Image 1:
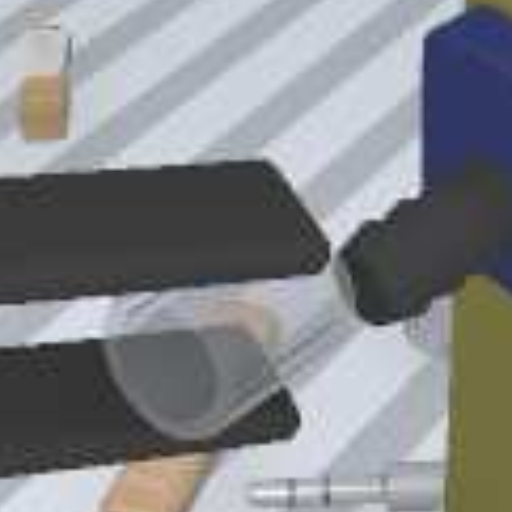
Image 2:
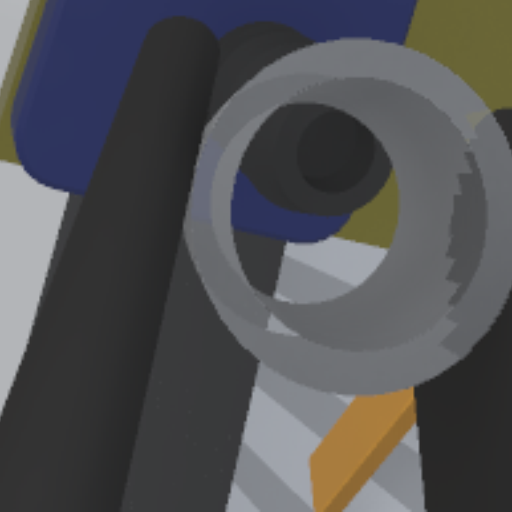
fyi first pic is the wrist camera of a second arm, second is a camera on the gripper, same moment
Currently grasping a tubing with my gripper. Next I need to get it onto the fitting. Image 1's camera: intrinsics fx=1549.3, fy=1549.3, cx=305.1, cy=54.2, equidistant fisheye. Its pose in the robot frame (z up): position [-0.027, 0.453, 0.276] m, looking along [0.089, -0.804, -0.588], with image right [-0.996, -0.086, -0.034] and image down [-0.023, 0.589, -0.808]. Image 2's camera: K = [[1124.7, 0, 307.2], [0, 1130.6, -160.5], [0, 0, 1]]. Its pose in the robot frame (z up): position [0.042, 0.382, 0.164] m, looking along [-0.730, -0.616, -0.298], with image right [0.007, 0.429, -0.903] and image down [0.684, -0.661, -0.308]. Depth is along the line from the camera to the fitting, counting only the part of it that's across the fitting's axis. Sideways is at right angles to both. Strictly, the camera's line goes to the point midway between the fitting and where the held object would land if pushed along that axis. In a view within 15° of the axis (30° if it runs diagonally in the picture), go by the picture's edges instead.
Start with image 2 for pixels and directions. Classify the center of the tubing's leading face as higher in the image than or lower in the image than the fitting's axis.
lower
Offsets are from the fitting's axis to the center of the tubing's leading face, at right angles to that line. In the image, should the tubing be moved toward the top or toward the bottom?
Top
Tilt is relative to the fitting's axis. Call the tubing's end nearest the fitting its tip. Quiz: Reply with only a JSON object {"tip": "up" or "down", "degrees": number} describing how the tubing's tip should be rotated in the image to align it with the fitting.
{"tip": "up", "degrees": 17}
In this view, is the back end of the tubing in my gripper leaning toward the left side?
Yes
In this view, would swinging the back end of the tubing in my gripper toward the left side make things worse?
Yes
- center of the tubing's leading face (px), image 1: [292, 283]
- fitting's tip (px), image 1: [360, 289]
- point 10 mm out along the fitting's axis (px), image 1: [306, 323]
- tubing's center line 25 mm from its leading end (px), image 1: [175, 359]
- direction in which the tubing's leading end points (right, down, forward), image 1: [0.58, -0.27, 0.77]
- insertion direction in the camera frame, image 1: [0.76, -0.40, 0.51]
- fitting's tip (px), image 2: [336, 151]
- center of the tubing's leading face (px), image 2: [305, 200]
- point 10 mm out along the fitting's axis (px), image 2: [374, 183]
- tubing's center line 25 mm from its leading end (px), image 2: [355, 209]
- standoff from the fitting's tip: 10.1 mm
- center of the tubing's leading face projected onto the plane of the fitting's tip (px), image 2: [273, 166]
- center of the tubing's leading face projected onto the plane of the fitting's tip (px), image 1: [347, 250]
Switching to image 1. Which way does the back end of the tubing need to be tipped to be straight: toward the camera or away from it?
The back end needs to be tipped away from the camera.
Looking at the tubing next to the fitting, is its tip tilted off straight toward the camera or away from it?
Its tip is tilted off away from the camera.
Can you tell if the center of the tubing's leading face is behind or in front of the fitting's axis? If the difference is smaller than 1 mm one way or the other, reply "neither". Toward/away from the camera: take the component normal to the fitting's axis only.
in front
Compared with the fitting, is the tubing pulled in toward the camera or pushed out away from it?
Pulled in
